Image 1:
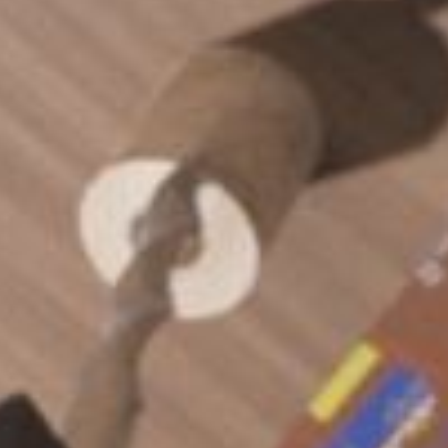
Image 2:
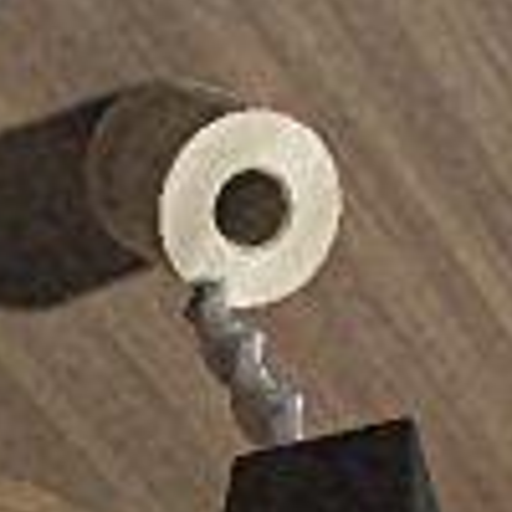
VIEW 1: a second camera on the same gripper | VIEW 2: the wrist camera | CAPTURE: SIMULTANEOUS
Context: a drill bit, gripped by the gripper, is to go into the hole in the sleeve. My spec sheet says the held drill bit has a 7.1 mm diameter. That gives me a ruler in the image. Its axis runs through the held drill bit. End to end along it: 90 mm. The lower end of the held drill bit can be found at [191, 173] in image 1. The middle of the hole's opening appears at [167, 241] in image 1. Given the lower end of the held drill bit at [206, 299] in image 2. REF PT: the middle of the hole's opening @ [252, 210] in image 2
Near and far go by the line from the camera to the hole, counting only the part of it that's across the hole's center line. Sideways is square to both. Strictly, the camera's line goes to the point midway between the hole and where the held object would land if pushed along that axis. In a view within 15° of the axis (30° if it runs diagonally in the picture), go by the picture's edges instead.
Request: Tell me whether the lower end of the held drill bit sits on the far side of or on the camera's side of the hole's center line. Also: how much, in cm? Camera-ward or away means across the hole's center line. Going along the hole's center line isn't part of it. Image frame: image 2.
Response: 0.0 cm
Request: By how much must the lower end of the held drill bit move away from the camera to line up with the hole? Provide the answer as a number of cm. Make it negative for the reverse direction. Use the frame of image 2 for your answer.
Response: 0.0
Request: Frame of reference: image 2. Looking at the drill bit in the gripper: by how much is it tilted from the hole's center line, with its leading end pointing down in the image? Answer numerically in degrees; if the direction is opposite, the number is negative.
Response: -10
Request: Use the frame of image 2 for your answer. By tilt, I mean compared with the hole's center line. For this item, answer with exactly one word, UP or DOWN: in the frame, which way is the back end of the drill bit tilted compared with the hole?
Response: DOWN
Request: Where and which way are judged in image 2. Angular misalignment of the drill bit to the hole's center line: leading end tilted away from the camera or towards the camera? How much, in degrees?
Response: Away, 7 degrees
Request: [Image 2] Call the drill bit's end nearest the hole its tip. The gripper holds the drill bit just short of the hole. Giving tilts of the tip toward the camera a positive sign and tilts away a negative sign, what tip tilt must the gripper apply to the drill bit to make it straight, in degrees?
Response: +7°
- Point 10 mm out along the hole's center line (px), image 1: [137, 290]
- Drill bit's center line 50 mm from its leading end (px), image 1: [101, 420]
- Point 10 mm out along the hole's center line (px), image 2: [288, 228]
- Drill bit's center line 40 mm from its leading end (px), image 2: [283, 437]
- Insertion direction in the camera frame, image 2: [-0.45, -0.36, 0.82]
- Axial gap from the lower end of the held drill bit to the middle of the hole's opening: 0.1 cm
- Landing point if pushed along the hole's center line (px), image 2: [204, 297]
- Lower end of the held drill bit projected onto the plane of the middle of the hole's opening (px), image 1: [193, 169]
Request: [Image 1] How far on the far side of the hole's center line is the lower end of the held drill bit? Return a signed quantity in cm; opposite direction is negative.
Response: -1.1
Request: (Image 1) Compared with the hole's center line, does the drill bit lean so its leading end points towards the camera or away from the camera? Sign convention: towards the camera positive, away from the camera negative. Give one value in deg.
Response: -11
